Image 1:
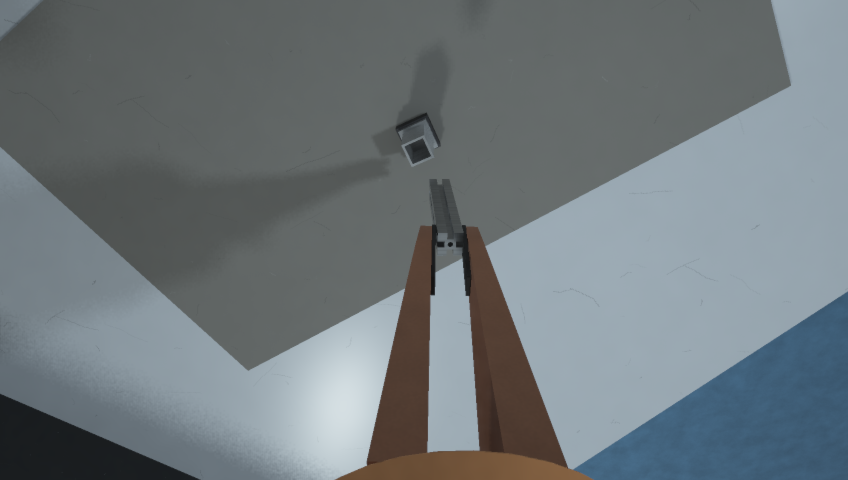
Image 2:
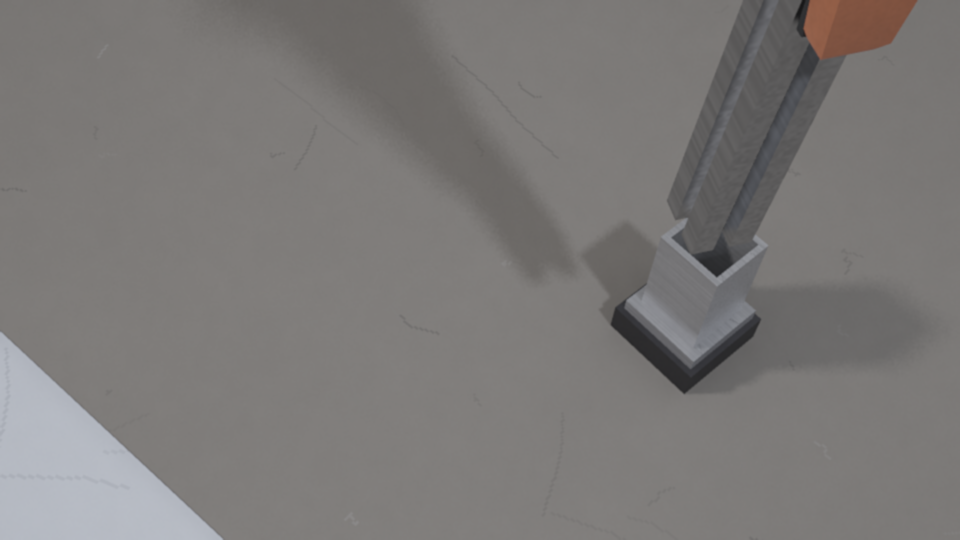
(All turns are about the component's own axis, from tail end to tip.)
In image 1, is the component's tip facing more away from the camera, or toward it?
away
